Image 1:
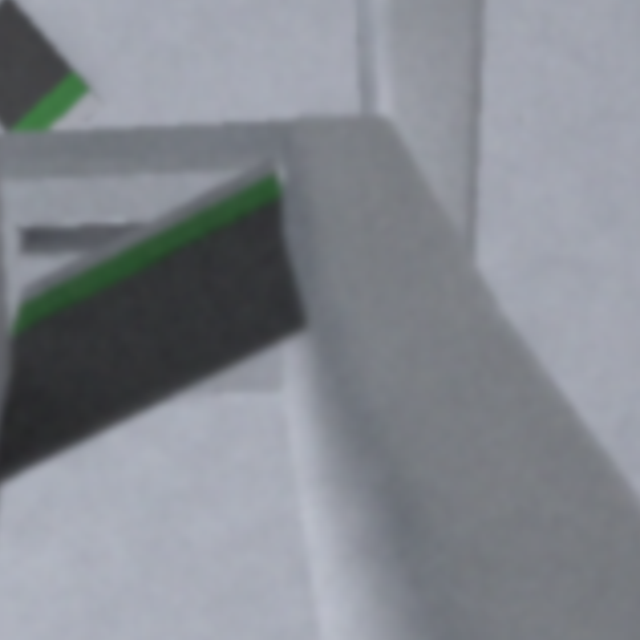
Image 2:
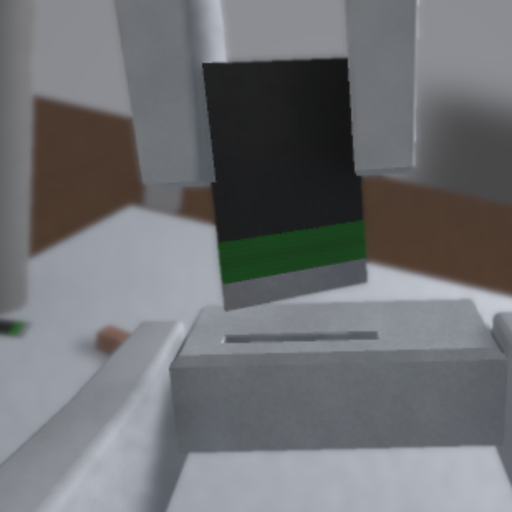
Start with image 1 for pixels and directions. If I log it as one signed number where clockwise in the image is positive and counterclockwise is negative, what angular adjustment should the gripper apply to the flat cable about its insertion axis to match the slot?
25°
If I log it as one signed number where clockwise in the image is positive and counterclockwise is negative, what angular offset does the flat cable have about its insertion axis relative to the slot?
-25°
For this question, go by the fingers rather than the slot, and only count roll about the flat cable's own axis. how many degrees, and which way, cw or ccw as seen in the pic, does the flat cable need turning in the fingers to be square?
27° cw
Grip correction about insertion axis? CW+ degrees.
+27°
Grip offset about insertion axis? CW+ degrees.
-27°
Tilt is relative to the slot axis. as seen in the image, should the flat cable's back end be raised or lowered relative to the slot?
it should be raised.
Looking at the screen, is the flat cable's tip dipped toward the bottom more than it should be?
No
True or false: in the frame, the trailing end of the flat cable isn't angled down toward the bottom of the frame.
False
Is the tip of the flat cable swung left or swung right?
It's swung left.
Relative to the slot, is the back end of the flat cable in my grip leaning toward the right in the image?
Yes
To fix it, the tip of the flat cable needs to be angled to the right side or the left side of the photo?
It needs to be angled to the right side.
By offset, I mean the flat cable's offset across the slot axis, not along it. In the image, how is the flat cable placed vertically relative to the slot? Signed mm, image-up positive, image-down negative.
+2.5 mm
